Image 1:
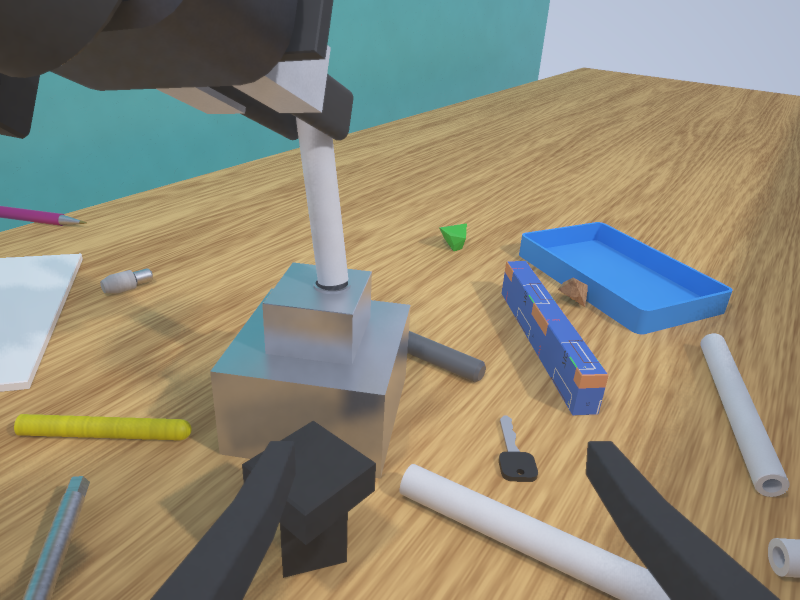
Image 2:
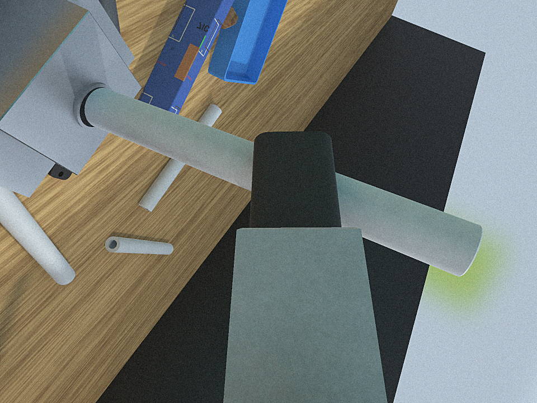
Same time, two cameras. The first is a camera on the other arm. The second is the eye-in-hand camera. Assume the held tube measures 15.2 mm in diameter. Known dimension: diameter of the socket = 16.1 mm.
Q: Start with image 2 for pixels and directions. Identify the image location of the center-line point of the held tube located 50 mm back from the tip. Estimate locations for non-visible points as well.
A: (210, 150)

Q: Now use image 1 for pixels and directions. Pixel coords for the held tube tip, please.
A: (333, 280)

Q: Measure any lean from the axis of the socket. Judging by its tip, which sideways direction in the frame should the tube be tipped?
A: Left

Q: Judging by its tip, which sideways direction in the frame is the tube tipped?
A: Right

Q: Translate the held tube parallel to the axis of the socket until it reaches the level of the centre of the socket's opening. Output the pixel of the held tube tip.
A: (333, 282)

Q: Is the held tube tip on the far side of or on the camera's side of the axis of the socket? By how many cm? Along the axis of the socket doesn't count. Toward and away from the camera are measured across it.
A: Far side, 0.1 cm

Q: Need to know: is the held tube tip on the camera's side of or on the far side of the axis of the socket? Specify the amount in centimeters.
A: Far side, 0.1 cm

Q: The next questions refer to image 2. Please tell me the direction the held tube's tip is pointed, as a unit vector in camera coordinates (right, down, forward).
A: [-0.88, -0.37, 0.29]

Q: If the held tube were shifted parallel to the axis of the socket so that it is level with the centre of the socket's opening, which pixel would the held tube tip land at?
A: (98, 106)

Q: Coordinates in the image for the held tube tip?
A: (101, 107)

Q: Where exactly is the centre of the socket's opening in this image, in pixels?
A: (97, 107)

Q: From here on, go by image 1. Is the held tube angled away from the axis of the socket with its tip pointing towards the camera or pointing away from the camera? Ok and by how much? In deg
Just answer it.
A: Towards, 5.5 deg

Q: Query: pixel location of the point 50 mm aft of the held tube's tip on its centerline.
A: (320, 180)

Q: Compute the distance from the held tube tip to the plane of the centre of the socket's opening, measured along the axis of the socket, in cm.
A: 0.1 cm

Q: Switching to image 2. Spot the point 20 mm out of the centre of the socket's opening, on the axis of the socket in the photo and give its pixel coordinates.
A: (139, 129)

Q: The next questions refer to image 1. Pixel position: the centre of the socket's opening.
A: (331, 282)
